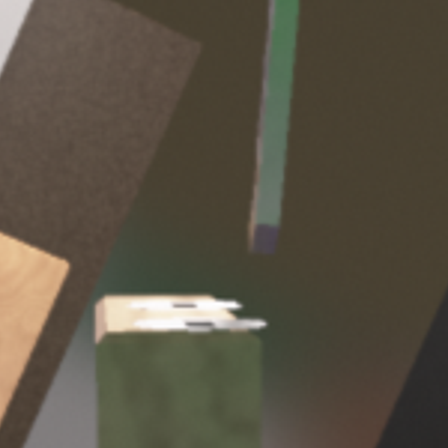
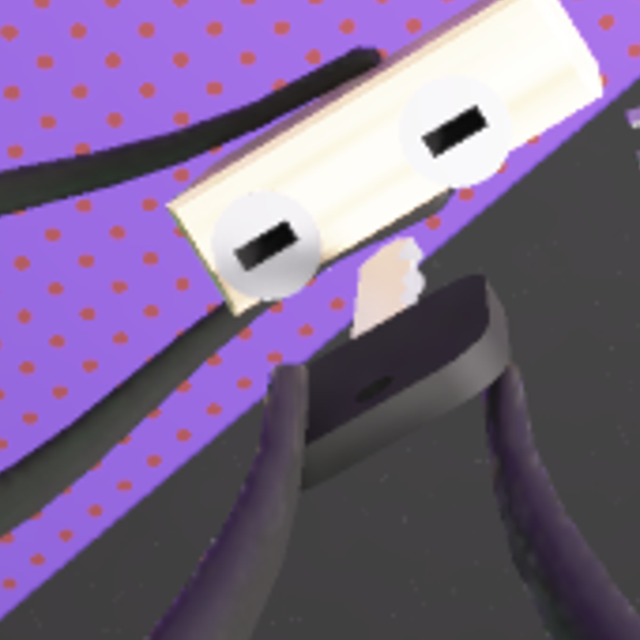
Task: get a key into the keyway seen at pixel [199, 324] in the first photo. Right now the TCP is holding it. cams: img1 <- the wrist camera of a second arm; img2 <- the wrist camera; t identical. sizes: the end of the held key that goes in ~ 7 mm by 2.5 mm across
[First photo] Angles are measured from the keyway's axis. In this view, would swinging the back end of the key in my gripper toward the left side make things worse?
No

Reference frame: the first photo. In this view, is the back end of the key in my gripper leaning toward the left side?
No

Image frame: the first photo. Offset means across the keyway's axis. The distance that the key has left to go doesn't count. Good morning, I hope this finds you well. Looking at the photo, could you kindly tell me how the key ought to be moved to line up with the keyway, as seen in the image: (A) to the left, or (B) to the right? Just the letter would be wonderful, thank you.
A

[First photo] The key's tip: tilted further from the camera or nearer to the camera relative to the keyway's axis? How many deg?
nearer, 2°

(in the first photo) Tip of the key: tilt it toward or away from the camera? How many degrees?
Away, 2°

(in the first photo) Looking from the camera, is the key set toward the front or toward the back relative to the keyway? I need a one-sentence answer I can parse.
It is set toward the back.

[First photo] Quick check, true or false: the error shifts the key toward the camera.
False

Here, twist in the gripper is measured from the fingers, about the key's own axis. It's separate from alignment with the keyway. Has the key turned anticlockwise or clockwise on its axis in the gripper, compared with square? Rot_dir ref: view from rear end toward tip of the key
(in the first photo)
anticlockwise
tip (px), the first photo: [261, 252]
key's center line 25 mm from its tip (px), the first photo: [282, 19]
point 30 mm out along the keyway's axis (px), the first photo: [199, 15]
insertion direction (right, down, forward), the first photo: [0.00, 1.00, 0.06]
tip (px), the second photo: [394, 253]
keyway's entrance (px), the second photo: [266, 245]
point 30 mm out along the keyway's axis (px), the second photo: [220, 306]
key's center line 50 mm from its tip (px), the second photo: [383, 410]
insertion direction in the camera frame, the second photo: [0.08, -0.12, 0.99]
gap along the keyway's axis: 6.5 mm
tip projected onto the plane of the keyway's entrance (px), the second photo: [398, 242]
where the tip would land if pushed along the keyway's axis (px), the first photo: [261, 313]

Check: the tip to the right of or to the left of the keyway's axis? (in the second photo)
right

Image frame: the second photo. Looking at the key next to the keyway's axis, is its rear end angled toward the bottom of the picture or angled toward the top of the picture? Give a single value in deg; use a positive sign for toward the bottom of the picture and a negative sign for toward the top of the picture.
4
